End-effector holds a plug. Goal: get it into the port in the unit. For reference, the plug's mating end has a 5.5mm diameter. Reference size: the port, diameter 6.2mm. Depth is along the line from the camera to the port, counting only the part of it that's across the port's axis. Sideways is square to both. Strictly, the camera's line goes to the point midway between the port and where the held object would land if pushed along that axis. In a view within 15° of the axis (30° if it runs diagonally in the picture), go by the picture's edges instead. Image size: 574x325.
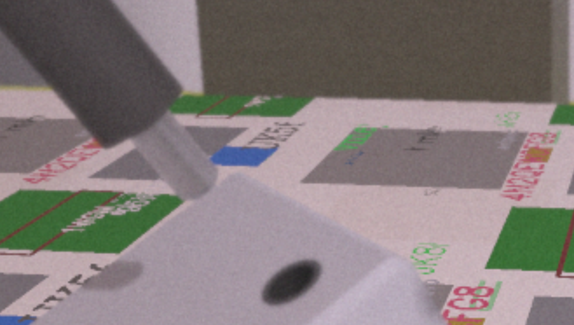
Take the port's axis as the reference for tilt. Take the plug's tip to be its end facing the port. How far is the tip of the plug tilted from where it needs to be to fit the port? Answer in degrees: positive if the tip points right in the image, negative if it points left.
+6.2°
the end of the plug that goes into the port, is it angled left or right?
right
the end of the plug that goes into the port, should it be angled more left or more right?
left
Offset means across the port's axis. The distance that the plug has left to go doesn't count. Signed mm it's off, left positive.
2.6 mm
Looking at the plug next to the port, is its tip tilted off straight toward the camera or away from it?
Its tip is tilted off toward the camera.
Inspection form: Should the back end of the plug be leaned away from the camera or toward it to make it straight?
The back end should be leaned 9.3° toward the camera.
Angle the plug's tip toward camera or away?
away
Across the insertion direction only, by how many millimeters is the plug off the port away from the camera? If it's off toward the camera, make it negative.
+3.4 mm
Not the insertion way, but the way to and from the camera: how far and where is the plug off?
3.4 mm too far from the camera
